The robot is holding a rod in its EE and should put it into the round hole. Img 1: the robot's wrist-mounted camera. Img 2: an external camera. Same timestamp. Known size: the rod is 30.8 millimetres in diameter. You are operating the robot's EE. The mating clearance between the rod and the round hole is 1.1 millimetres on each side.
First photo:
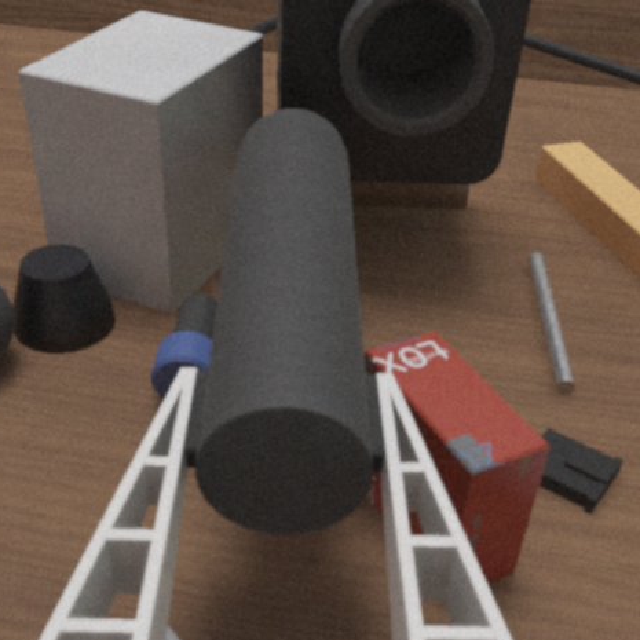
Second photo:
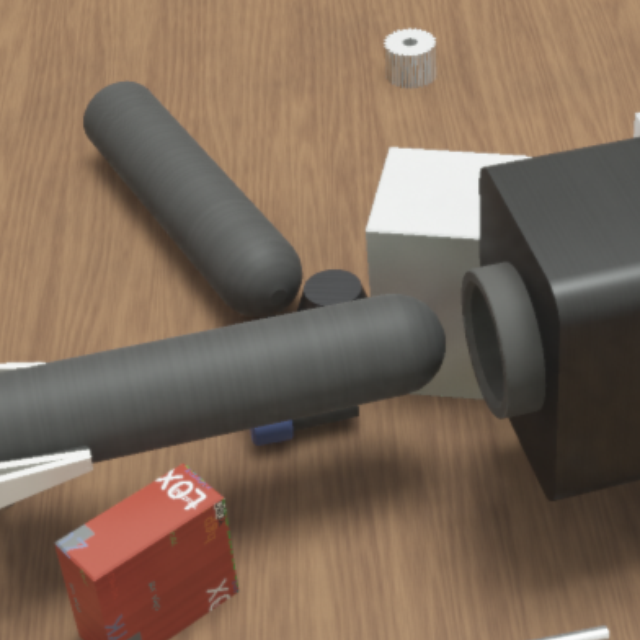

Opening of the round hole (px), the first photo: [417, 63]
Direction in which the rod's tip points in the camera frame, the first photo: [0.00, -0.63, 0.78]
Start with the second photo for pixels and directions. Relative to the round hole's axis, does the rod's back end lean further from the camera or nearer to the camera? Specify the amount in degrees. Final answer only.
0°
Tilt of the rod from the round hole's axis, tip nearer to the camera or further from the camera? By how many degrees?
0°
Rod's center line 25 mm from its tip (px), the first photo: [292, 182]
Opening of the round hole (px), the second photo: [483, 344]
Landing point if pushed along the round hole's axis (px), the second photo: [450, 333]
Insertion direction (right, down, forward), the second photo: [0.95, -0.20, 0.24]
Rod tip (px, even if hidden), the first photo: [293, 143]
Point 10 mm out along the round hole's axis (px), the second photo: [448, 352]
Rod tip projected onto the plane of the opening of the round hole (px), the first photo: [293, 139]
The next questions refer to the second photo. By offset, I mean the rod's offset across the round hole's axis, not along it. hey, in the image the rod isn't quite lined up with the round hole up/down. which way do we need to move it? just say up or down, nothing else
down
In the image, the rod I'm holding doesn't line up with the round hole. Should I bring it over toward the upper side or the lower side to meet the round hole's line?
lower
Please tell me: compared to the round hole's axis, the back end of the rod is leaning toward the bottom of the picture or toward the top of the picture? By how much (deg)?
0°
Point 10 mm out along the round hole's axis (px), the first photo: [420, 77]
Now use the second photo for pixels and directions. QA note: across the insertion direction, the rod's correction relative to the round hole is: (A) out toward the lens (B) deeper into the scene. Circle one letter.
A
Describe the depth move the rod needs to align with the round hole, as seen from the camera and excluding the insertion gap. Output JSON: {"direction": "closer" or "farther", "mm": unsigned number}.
{"direction": "closer", "mm": 40.5}
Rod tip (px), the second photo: [443, 334]
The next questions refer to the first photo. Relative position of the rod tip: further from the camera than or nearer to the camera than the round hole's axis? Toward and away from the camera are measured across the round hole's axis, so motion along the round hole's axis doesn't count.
Further
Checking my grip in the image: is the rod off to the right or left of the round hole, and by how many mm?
Left, 36.9 mm
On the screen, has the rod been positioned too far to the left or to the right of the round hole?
It has been positioned too far to the left.
